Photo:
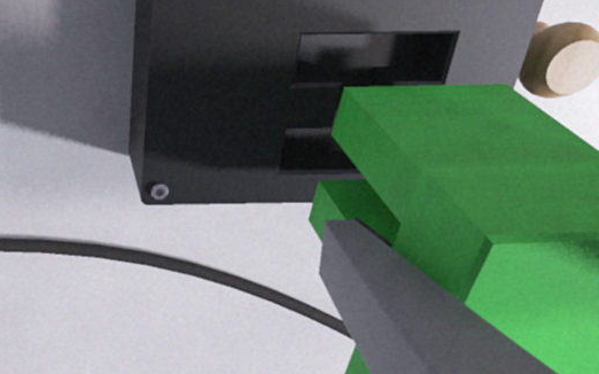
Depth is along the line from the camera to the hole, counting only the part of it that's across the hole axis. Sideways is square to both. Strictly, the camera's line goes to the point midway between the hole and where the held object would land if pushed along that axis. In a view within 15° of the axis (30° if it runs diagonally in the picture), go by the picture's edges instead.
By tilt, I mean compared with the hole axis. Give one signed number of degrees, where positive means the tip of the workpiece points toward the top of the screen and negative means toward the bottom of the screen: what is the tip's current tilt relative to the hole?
3
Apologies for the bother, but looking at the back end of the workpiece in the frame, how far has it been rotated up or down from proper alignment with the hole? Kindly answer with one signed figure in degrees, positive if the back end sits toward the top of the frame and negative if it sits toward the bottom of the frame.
-3°
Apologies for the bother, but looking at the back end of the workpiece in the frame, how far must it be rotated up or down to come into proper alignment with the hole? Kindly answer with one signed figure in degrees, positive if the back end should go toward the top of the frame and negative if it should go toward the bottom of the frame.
+3°
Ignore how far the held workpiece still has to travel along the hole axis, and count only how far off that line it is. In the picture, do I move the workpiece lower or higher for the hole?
Move it higher in the picture.
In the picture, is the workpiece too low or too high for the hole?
It's too low in the picture.
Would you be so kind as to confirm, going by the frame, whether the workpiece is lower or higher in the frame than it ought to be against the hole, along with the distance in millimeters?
Lower, 2.9 mm
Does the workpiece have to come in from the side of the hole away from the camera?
Yes
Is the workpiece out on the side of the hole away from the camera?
Yes
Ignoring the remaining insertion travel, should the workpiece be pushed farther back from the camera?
No.
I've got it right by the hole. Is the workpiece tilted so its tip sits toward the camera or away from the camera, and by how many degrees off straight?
Tip toward the camera, 5°
